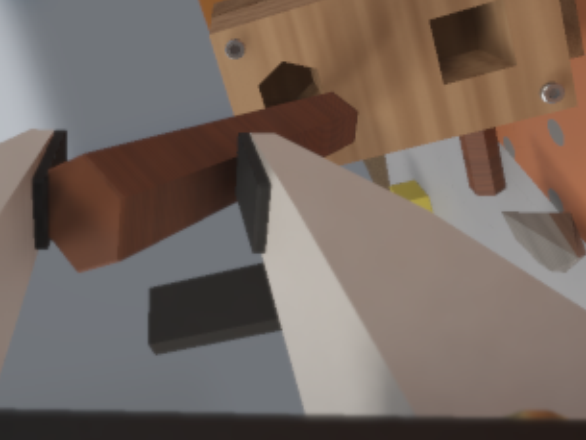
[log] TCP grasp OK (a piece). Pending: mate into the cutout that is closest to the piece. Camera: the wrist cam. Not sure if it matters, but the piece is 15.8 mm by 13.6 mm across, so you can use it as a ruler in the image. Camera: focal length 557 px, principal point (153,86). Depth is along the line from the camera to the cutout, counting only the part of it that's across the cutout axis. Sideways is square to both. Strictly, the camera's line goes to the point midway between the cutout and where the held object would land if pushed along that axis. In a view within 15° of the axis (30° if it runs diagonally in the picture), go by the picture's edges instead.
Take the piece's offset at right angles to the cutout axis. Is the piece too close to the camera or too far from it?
Too far
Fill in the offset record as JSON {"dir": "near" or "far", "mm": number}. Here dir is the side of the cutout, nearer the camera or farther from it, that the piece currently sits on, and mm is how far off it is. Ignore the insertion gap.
{"dir": "far", "mm": 9.3}
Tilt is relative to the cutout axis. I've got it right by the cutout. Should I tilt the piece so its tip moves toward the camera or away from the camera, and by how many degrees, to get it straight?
Tip toward the camera, 22°
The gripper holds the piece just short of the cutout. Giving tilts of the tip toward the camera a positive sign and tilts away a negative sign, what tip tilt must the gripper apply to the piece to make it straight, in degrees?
+22°
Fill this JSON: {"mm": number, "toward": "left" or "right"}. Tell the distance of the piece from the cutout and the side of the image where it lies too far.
{"mm": 5.3, "toward": "right"}
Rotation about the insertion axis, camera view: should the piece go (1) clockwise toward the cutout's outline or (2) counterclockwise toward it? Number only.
2
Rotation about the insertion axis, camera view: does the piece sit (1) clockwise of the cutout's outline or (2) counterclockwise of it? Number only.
1
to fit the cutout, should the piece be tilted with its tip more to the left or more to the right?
left
